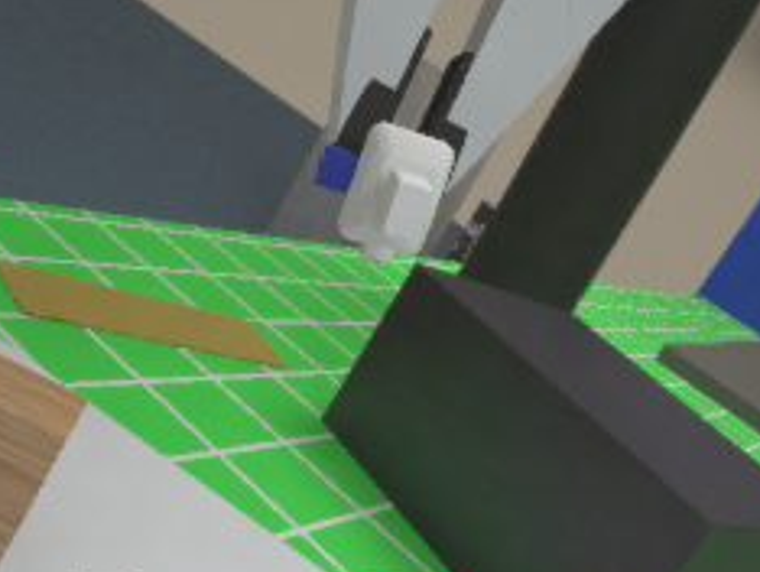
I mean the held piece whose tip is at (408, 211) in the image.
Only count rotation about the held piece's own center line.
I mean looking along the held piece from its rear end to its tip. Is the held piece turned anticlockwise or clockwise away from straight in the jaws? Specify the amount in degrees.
10° clockwise

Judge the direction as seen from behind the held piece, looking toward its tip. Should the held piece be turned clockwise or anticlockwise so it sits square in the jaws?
anticlockwise

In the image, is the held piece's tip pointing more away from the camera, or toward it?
toward
